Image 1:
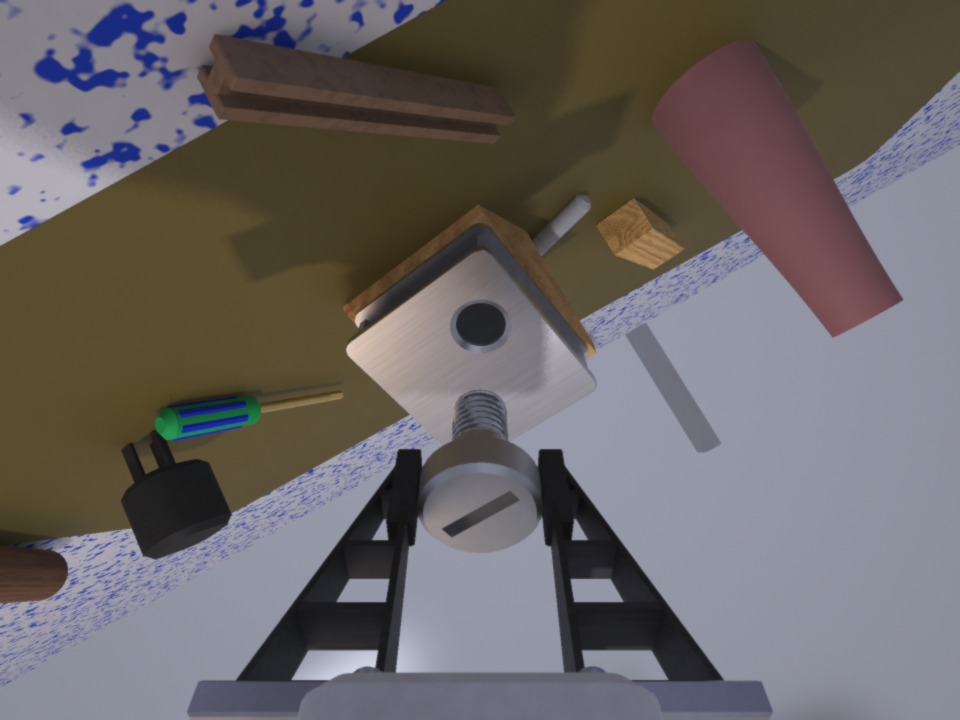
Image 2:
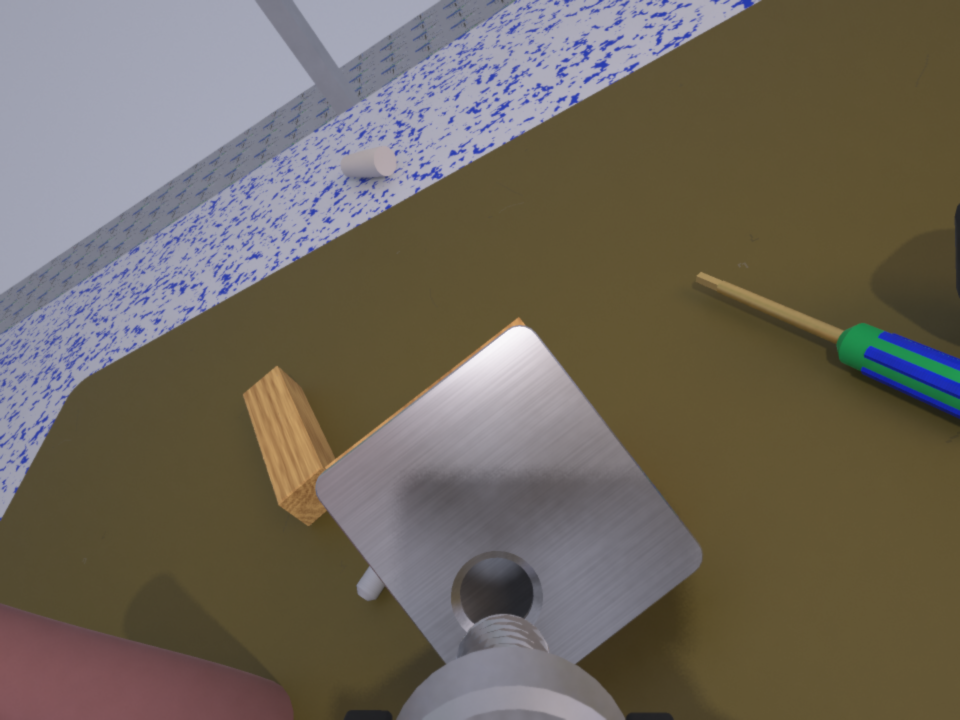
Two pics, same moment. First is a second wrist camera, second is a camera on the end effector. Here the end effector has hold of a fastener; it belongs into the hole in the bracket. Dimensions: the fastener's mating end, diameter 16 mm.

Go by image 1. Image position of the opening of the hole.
(480, 327)
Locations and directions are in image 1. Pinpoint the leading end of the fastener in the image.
(480, 410)
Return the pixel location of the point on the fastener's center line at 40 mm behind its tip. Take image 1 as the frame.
(480, 511)
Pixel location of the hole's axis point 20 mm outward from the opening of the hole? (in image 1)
(481, 358)
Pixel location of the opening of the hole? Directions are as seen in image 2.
(496, 597)
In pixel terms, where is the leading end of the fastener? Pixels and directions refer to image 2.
(503, 659)
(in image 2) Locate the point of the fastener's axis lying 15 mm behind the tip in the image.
(506, 707)
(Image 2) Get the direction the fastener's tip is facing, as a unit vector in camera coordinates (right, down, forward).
[0.01, 0.01, 1.00]
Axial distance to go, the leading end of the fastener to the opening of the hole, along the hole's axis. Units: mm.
40.7 mm
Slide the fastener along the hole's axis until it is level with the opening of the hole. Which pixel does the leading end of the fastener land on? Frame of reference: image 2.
(498, 578)
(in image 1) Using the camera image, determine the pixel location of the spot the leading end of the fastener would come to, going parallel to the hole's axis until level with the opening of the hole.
(480, 338)
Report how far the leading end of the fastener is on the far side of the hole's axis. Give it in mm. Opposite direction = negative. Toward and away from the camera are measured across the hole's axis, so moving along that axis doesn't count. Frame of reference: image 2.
-4.3
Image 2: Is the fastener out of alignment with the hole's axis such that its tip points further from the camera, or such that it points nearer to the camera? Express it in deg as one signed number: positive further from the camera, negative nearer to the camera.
0
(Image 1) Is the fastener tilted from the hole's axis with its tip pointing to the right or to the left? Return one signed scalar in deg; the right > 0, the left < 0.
0
